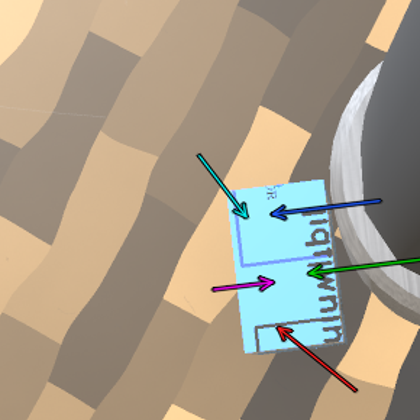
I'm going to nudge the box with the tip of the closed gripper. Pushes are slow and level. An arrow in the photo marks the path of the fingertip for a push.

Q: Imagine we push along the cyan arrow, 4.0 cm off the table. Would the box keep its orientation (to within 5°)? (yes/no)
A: yes
